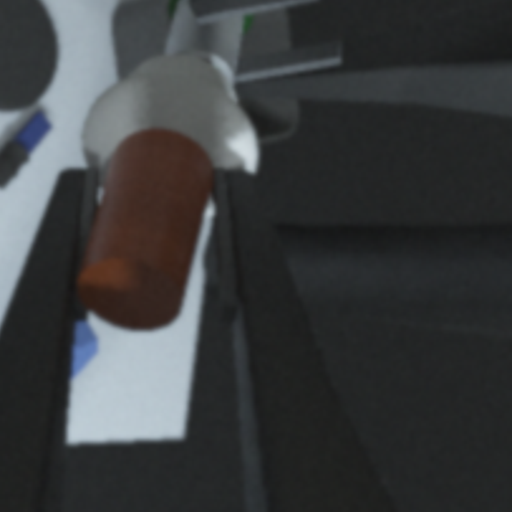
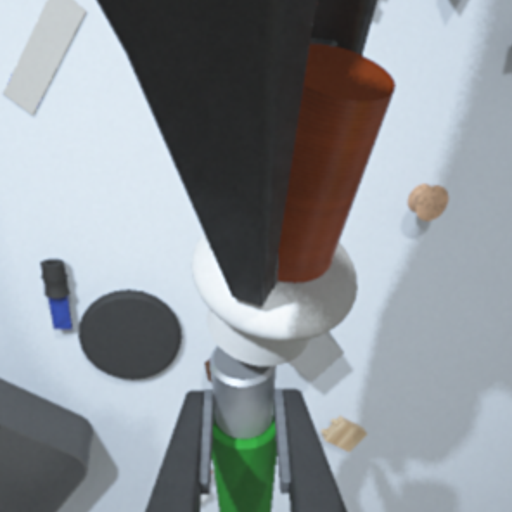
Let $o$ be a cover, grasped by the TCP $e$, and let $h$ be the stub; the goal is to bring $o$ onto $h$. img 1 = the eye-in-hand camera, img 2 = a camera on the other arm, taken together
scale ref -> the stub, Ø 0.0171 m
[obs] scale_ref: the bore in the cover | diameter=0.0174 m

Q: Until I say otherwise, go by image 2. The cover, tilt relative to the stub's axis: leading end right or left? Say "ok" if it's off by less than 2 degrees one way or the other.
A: Left
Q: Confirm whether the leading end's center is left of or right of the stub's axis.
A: Right
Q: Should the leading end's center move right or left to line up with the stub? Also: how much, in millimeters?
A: Left, 3.8 mm
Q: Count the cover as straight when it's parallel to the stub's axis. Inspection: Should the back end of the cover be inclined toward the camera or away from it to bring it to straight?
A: The back end should be inclined 5° away from the camera.
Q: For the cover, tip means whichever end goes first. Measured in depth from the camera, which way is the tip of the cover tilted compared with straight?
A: Away from the camera
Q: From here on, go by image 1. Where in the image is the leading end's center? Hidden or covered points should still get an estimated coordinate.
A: [179, 104]
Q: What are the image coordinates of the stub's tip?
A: [195, 82]
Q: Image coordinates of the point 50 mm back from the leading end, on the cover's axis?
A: [134, 280]
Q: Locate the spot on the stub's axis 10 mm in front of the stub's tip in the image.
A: [188, 113]
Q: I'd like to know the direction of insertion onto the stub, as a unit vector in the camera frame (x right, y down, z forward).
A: [0.21, -0.74, 0.64]
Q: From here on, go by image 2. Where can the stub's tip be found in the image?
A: [243, 357]
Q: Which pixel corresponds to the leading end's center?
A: [259, 323]
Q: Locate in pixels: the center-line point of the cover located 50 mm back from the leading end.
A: [330, 97]
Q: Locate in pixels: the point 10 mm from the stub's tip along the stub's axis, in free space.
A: [242, 329]
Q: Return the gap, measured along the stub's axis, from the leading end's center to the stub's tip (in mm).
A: 11.2 mm
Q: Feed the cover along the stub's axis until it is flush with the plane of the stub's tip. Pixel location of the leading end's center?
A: [258, 355]
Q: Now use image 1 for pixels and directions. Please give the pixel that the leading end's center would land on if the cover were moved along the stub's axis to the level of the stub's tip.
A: [187, 70]
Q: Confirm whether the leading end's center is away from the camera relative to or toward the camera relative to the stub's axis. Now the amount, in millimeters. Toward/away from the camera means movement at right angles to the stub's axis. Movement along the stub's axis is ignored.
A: Toward, 3.0 mm
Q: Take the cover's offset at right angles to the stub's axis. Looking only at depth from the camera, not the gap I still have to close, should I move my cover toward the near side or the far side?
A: Toward the far side.
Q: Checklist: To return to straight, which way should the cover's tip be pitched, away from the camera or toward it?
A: The tip should be pitched 12° toward the camera.
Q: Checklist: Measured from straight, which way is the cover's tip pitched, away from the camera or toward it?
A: The tip is pitched 12° away from the camera.
